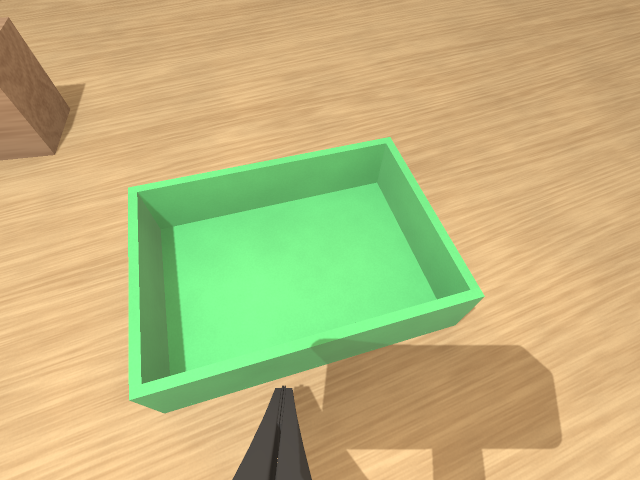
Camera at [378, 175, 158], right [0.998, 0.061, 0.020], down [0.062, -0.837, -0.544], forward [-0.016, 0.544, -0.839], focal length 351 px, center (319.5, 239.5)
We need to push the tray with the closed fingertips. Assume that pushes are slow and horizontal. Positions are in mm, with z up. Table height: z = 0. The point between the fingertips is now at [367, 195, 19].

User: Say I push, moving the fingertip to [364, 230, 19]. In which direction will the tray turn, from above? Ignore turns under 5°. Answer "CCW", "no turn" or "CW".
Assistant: no turn

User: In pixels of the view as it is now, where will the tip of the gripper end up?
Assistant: [287, 309]

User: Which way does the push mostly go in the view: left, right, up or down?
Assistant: up

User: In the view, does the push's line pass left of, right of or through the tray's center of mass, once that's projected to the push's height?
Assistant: Through it
